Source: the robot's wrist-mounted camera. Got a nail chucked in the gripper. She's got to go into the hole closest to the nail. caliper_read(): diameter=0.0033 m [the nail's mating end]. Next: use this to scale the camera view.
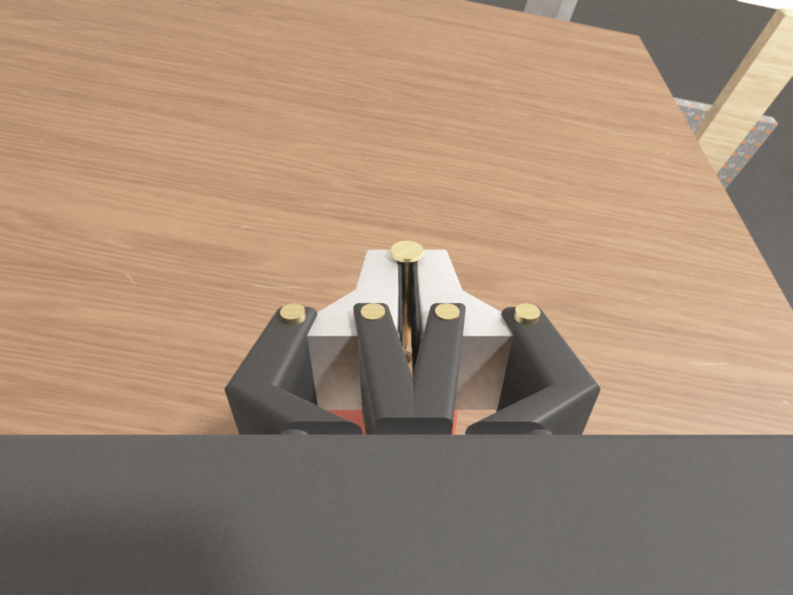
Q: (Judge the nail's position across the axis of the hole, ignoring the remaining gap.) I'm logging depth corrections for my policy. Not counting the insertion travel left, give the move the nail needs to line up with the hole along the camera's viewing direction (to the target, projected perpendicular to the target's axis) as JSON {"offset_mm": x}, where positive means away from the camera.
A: {"offset_mm": -0.9}
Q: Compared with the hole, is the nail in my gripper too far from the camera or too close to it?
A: It's too far from the camera.
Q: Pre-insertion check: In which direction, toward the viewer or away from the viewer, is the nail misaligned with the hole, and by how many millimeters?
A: Away from the viewer, 0.9 mm
